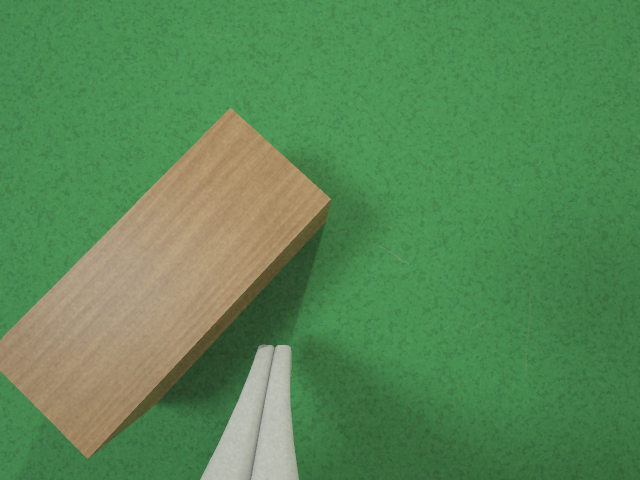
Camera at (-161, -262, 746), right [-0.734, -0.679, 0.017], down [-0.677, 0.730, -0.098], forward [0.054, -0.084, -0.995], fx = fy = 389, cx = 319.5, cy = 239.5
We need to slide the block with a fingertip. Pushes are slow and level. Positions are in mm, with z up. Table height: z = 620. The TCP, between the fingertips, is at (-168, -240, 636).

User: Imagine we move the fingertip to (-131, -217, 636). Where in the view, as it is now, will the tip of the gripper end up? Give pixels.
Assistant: (122, 327)

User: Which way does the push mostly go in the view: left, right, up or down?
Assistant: left

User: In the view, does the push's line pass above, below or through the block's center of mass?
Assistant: Below it

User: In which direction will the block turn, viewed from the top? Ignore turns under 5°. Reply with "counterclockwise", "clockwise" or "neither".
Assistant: clockwise

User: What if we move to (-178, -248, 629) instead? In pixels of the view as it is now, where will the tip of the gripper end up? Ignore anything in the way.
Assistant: (324, 353)

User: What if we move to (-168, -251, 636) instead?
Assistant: (304, 323)

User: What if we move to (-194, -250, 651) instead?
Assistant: (379, 414)

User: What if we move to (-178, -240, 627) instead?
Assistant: (304, 375)
